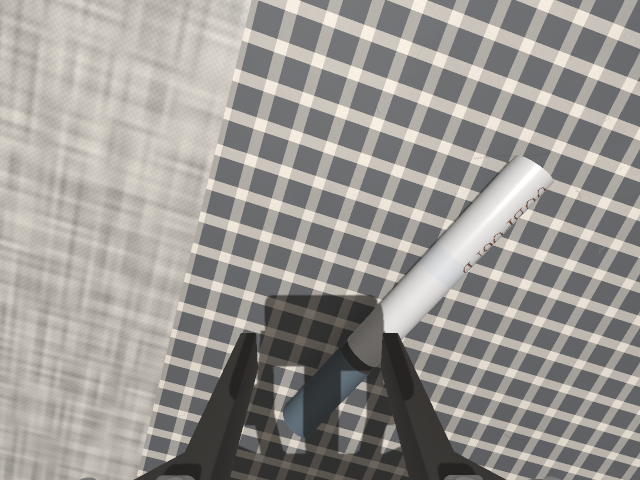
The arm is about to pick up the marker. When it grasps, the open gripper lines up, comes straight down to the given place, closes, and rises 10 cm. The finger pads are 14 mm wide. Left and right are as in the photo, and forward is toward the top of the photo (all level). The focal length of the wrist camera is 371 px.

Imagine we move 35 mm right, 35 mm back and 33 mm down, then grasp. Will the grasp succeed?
No

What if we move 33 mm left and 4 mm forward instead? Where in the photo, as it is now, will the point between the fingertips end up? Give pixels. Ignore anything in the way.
[215, 340]

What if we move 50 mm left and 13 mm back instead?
[169, 387]
